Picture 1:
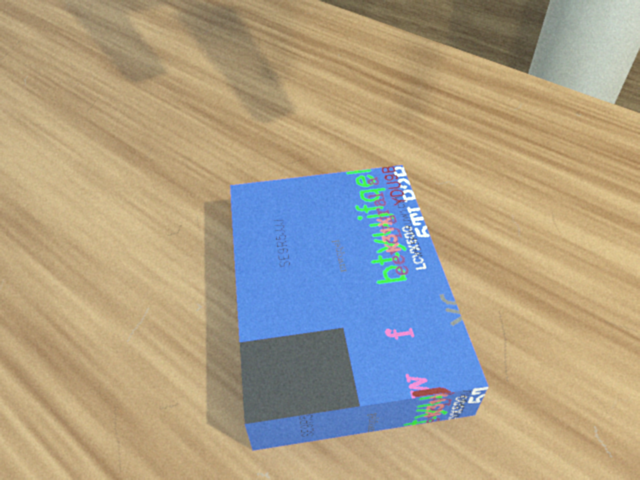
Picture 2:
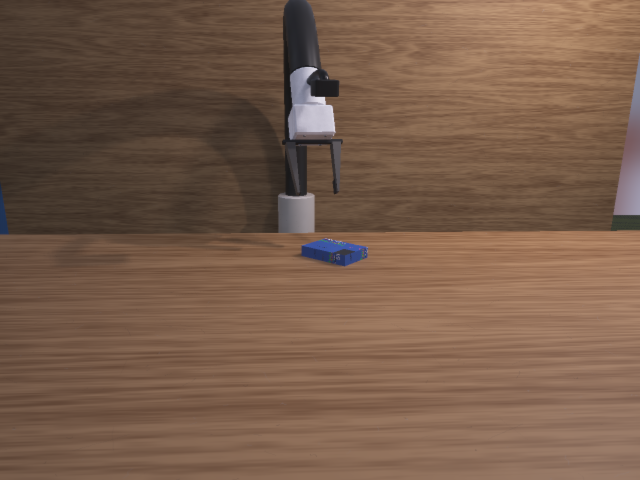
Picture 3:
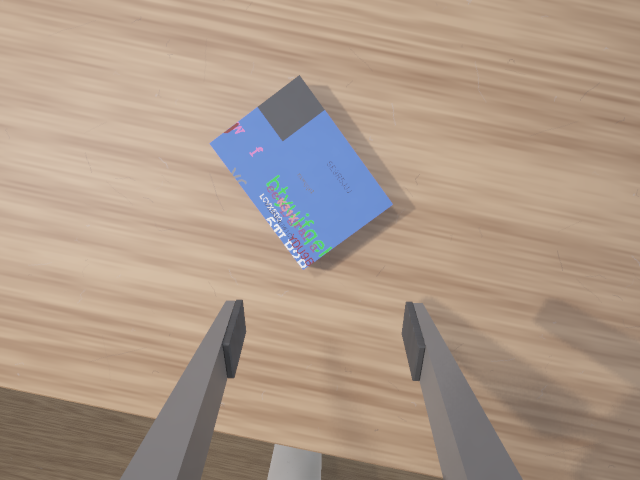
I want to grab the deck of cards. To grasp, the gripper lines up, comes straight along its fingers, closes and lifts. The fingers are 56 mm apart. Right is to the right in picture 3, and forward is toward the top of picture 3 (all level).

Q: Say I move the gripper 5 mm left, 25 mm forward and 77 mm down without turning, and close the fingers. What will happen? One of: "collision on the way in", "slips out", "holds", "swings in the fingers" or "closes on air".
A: collision on the way in

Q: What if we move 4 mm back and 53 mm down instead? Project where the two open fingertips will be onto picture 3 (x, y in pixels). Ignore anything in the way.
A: (266, 294) and (382, 296)

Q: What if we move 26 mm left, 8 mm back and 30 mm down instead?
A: (197, 315) and (328, 317)

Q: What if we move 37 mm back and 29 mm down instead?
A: (258, 383) and (389, 385)

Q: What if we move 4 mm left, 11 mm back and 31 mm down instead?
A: (249, 322) and (379, 324)
